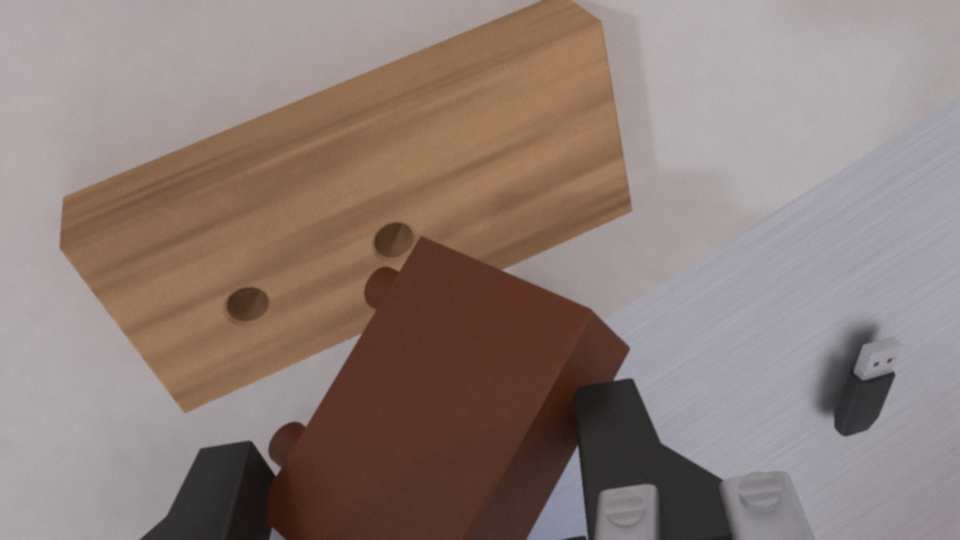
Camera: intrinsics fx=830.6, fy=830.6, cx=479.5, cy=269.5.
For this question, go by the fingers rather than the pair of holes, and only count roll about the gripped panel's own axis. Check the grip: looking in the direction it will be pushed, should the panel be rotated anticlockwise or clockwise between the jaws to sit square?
It should be rotated clockwise between the jaws.
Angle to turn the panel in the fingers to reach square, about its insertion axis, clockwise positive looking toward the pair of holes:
+23°
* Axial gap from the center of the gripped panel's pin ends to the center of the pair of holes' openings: 23 mm
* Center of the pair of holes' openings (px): (322, 274)
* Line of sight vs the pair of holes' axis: 36°
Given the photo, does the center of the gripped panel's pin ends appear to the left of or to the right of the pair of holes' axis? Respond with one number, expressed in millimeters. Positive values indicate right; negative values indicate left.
-3
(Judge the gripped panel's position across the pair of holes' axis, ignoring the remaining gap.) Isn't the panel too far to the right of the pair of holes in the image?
No
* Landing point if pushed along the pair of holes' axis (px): (307, 285)
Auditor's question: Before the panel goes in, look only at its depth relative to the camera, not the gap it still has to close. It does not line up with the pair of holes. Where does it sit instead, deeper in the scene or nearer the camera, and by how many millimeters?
Deeper in the scene, 1 mm
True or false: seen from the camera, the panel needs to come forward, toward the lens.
True
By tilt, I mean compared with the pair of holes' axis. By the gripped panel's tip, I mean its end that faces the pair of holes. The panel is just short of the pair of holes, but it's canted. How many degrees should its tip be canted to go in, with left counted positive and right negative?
-26°
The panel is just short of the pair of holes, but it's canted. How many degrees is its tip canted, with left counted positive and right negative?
+26°
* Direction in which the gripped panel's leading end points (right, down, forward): [-0.72, -0.32, 0.62]
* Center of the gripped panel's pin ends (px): (333, 362)
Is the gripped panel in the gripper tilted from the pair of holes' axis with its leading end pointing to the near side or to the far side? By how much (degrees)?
2° to the far side
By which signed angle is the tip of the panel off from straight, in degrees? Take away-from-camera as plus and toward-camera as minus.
+2°
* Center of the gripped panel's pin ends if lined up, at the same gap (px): (350, 350)
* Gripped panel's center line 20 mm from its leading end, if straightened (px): (361, 447)
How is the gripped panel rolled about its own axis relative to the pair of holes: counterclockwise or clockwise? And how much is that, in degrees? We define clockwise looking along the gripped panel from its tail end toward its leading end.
24° counterclockwise
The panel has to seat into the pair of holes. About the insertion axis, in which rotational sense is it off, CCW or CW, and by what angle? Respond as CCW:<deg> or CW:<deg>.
CCW:24
